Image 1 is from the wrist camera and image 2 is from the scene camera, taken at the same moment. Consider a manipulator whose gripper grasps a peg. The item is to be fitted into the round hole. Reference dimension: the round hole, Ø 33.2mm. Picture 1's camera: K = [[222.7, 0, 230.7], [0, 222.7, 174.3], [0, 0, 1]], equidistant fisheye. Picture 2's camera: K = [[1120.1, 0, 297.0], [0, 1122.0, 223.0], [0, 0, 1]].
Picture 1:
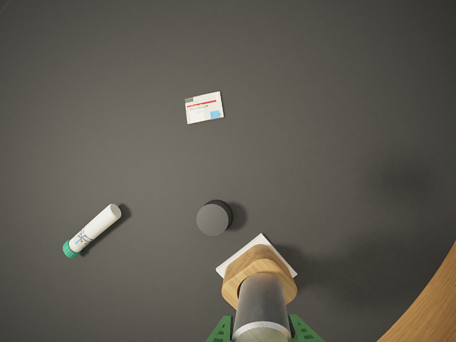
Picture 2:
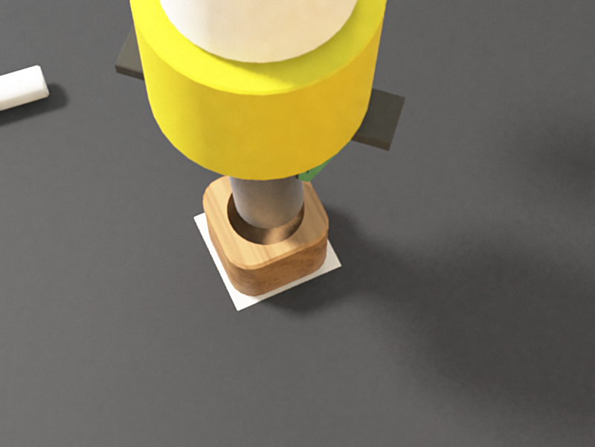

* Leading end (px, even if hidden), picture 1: x=261, y=289
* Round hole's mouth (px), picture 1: x=260, y=293
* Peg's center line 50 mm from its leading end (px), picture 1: x=261, y=335
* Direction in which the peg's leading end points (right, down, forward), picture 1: [0.11, -0.02, 0.99]
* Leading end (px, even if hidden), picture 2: x=269, y=199
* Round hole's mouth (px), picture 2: x=265, y=209
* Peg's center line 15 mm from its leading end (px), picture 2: x=266, y=183
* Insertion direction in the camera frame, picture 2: [0.00, 0.41, 0.91]
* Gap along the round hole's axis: 1.8 mm
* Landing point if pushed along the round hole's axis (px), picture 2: x=269, y=201
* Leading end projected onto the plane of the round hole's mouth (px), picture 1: x=261, y=288
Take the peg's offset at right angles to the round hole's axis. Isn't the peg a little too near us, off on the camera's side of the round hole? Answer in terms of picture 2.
No
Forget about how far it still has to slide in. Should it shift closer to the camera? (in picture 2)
Yes
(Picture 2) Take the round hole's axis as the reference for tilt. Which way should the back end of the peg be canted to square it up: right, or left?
It should be canted right.
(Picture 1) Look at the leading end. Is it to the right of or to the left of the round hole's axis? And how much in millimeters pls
Right, 1.2 mm
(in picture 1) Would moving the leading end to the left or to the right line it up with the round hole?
Left
